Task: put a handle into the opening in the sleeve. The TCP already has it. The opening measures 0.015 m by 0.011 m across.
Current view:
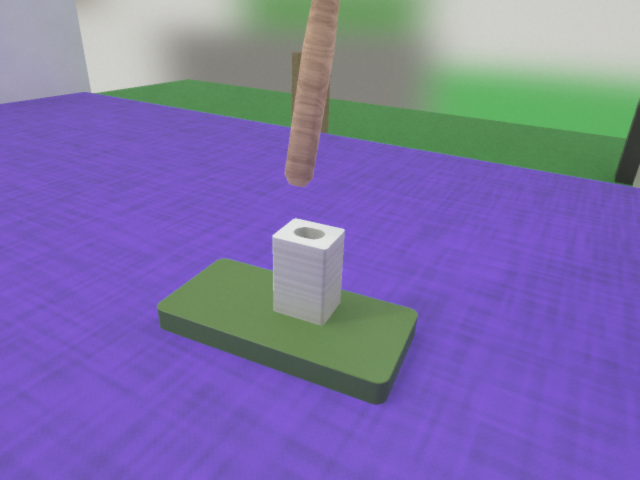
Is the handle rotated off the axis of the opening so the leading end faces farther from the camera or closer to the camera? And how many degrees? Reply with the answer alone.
closer, 3°
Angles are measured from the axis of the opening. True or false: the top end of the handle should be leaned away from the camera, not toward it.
False
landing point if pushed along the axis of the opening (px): (296, 229)
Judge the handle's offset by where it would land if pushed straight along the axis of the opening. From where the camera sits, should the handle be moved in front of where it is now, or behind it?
in front
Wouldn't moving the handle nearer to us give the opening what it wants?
Yes
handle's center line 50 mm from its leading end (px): (315, 68)
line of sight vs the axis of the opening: 64°
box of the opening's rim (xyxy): [293, 227, 324, 239]
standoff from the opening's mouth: 22.3 mm
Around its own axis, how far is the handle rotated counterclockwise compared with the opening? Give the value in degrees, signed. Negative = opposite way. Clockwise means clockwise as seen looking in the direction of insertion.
14
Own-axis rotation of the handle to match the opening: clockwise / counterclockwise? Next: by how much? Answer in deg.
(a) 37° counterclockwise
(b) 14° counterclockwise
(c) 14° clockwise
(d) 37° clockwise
c
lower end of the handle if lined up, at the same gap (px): (310, 187)
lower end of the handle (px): (297, 184)
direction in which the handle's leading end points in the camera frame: [-0.17, 0.91, 0.39]
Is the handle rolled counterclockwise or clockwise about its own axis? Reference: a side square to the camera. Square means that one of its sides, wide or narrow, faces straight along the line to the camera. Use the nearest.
clockwise
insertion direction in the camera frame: [-0.03, 0.90, 0.44]
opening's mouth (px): (309, 233)
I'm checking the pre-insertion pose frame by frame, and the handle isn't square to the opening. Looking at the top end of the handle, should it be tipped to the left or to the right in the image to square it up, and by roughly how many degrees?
To the left, about 8°
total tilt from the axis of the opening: 8°
